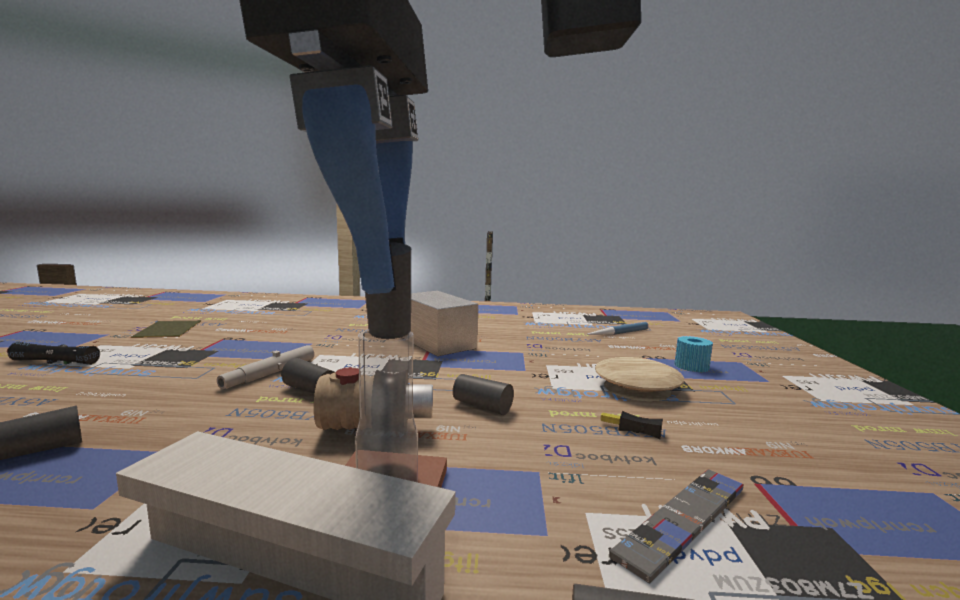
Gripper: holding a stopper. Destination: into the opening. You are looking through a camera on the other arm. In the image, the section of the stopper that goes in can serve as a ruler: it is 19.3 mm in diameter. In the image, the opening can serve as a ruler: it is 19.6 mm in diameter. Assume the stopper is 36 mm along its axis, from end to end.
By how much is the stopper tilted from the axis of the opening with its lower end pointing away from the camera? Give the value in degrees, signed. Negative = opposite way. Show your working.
Lower end at (389, 329)
10 mm back along its center line: (389, 308)
If it were straight, that would be at (389, 307)
The difference has a component of 0.9 px toward the camera
At about 0.52 px/mm, that's 0.9 / 0.52 = 1.7 mm
Its top leans asin(1.7 / 10) = 10° that way, so its lower end points away from the camera
So: 10

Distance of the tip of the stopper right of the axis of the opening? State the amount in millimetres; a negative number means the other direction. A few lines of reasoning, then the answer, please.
Lower end at (389, 329), opening at (385, 333)
Gap along the axis ≈ 1.9 mm
Pushed straight in, it lands at (390, 333)
Its miss has a component of 4.1 px right
Scale that way ≈ 2.33 px/mm
Offset = 4.1 / 2.33 = 1.8 mm
So: 1.8
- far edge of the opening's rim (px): (385, 327)
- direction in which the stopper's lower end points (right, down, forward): [-0.03, 0.93, 0.38]
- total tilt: 10 degrees
